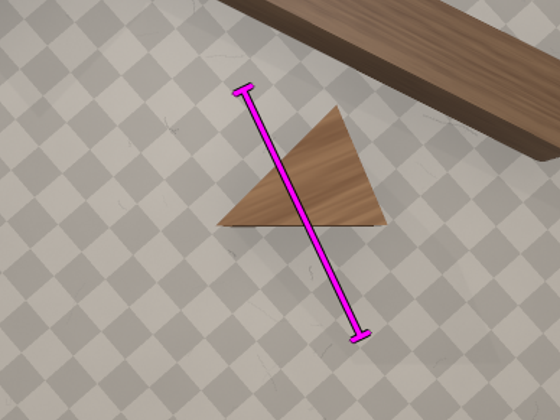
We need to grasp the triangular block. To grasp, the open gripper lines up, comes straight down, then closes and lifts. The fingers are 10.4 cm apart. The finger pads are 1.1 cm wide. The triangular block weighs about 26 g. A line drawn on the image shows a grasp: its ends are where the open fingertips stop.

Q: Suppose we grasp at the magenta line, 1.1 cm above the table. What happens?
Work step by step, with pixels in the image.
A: Open fingertips: (243, 89) and (360, 336)
Way in: clear.
The fingers overlap it by 2.8 cm from their tips.
Width at the pads: 2.6 cm
Once gripped, the pads press on it about 20° from head-on.
Weight: about 26 g
Center of mass: (312, 189), 0.7 cm horizontally from the middle of where it's gripped
The pads can hold that.
Answer: It's held firmly, and lifts cleanly.
